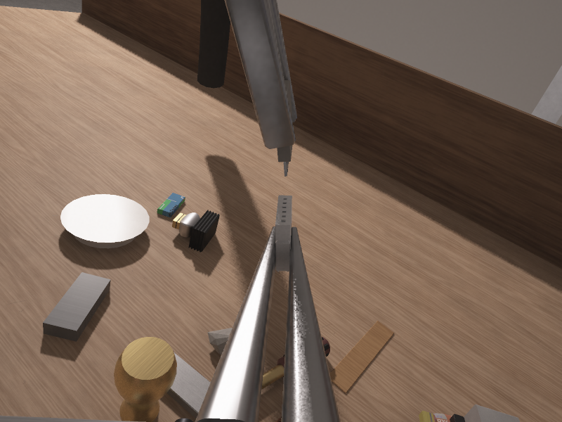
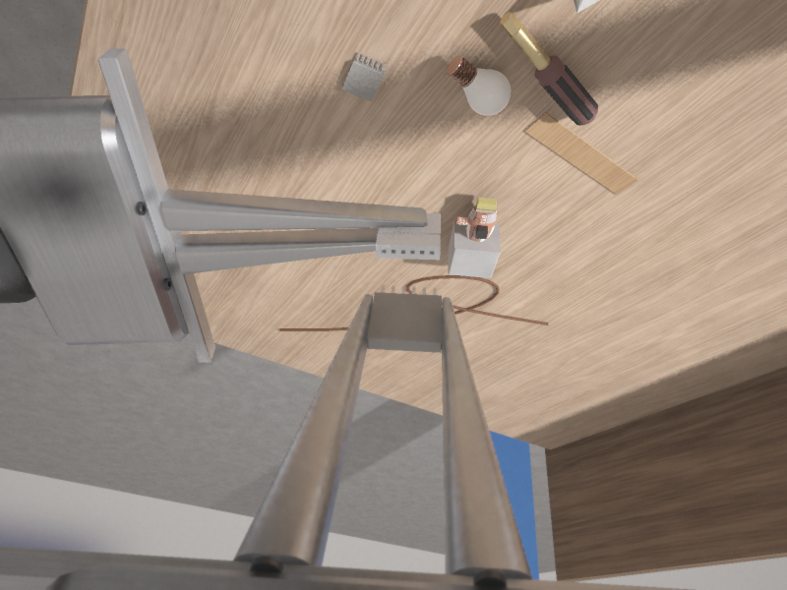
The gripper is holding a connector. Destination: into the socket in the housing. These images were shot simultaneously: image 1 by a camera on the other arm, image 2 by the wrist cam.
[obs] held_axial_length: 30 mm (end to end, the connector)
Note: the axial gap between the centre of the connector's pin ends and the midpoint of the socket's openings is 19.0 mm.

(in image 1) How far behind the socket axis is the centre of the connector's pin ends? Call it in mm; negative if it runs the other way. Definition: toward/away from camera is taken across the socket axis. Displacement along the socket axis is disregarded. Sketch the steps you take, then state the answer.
Image 1: tip at x=287, y=165, socket at x=284, y=209
Image 2: tip at x=408, y=287, socket at x=407, y=252
Let g be the gap along the axis, d the offset away from image 1's camera, and s the offset to the right in image 1
s ≈ 1.2 mm
In image 1 it looks 16.9 mm out along the axis: 0.86 g + 0.52 d = 16.9
In image 2 it looks 1.4 mm across the axis (right is positive): 0.99 d + 0.1 s = 1.4
Solving: g = 18.9 mm, d = 1.3 mm
Answer: 1.3

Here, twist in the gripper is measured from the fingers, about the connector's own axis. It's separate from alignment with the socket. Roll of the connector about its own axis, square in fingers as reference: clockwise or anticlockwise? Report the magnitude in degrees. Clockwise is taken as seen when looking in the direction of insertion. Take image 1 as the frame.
1 deg clockwise
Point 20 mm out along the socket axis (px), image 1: x=284, y=164
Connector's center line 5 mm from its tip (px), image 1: x=286, y=153
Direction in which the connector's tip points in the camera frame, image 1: [0.07, 0.86, 0.51]
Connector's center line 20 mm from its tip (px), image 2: x=406, y=324
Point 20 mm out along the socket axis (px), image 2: x=404, y=286
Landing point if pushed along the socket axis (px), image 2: x=411, y=254
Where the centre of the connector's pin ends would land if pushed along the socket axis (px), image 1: x=286, y=207

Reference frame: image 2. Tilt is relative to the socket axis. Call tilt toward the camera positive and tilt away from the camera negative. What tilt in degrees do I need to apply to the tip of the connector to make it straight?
+4°

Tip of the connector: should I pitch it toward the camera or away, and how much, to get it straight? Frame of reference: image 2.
Toward, 4°

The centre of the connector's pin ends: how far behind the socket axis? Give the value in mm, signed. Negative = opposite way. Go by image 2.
1.0
